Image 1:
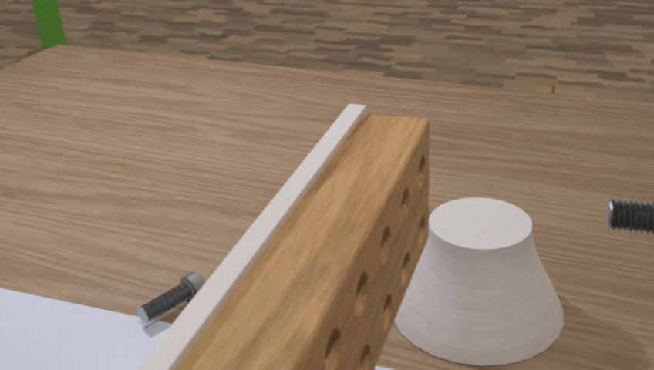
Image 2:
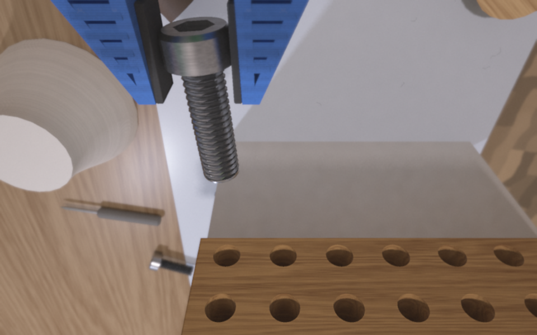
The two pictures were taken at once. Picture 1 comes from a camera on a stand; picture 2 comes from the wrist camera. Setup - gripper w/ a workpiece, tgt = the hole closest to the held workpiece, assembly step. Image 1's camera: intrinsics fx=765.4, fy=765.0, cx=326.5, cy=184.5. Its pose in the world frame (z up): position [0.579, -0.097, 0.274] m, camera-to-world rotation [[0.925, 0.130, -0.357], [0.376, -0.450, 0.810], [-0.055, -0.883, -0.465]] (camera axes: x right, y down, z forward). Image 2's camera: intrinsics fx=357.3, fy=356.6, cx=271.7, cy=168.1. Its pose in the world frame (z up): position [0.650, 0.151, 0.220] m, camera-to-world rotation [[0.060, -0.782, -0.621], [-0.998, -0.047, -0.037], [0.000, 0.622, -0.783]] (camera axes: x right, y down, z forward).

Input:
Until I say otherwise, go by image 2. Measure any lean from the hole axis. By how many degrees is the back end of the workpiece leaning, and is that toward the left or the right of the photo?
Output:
3°, toward the left.

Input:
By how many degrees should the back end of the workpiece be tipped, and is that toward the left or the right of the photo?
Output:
3°, toward the right.

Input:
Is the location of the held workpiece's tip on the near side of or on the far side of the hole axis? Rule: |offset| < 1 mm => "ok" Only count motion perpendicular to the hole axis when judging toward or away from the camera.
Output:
Far side

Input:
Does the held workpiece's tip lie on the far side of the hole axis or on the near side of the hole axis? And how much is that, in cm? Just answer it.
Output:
Far side, 0.53 cm

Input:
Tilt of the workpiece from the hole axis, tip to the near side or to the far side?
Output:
Near side

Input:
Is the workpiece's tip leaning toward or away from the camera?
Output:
It's leaning toward the camera.
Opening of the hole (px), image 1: [421, 171]
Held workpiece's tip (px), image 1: [607, 214]
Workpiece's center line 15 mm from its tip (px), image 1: [651, 218]
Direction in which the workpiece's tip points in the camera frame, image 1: [-0.97, -0.09, 0.25]
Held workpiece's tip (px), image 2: [221, 172]
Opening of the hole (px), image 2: [220, 307]
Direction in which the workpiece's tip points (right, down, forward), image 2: [0.06, 0.79, 0.61]
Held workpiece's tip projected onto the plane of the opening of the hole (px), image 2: [235, 293]
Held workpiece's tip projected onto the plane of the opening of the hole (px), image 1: [418, 193]
